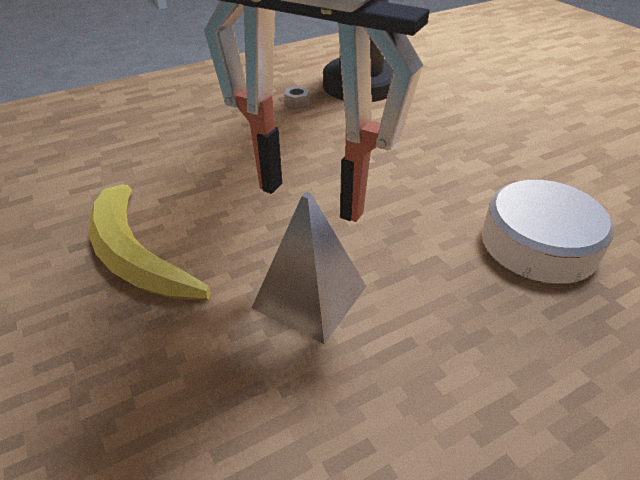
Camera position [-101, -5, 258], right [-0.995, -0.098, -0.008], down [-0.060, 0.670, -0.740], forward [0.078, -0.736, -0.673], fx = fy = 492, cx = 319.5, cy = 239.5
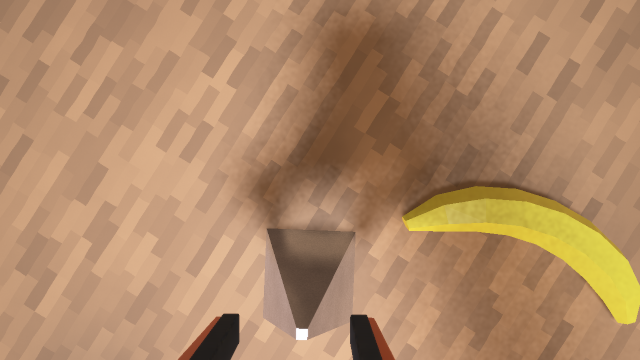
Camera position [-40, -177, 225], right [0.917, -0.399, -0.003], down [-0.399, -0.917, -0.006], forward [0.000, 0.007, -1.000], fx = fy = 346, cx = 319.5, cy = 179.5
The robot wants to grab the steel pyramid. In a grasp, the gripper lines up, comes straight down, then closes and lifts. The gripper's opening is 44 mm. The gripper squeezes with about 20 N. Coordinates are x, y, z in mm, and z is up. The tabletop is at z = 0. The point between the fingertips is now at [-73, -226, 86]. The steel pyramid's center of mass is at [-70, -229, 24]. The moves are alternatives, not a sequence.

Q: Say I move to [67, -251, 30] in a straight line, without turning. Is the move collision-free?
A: No.

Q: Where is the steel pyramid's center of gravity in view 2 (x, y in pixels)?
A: [307, 285]

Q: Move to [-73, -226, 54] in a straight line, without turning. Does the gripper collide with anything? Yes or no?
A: No

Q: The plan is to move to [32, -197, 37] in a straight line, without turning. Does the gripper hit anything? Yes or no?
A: No

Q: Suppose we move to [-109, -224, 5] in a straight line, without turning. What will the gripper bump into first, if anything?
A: The steel pyramid

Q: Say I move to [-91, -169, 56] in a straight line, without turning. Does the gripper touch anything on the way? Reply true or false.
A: false
